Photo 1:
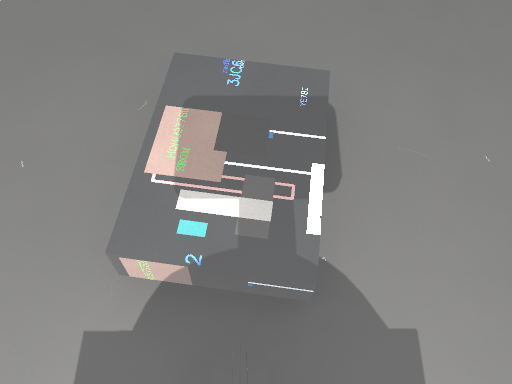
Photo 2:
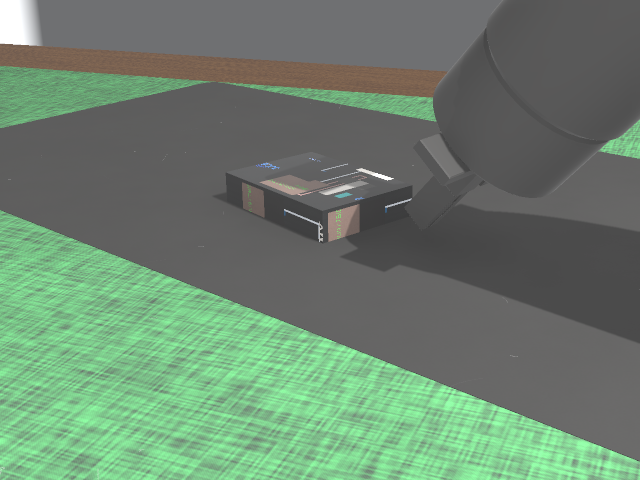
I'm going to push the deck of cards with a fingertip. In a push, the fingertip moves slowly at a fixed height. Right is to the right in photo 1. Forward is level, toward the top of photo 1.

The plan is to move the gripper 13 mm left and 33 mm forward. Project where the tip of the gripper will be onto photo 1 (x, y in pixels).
(197, 245)

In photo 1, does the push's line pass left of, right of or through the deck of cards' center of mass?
Left of it

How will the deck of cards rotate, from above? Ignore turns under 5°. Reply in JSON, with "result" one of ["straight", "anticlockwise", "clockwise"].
{"result": "clockwise"}
